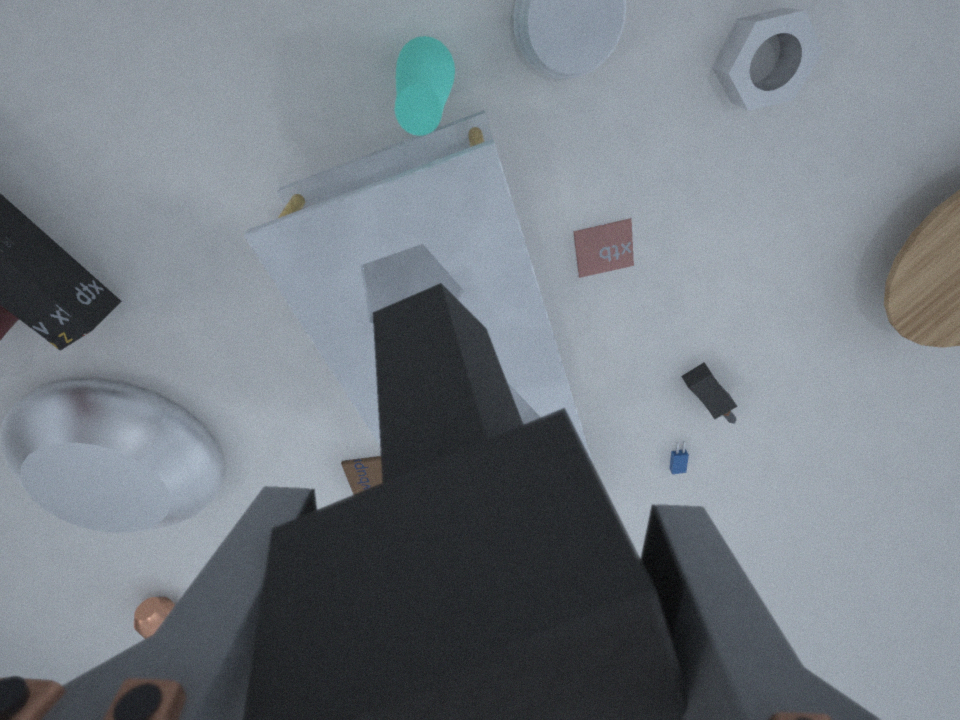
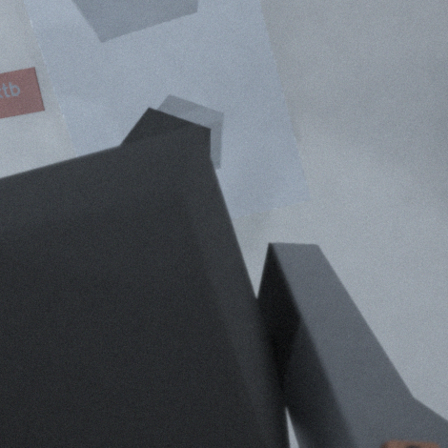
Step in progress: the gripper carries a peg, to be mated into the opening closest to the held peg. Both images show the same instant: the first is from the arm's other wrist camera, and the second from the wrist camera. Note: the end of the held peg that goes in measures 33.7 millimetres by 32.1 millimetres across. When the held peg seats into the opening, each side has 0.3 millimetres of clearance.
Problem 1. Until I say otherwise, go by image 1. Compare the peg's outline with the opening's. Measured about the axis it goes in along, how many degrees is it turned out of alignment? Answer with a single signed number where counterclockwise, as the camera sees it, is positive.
+1.7 degrees
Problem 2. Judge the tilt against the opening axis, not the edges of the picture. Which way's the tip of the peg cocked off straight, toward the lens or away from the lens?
Away
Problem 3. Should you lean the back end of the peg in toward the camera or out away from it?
away
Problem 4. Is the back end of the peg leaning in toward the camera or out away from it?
toward
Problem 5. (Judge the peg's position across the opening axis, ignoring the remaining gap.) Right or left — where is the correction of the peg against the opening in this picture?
Left
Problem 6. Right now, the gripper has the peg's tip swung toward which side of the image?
Left
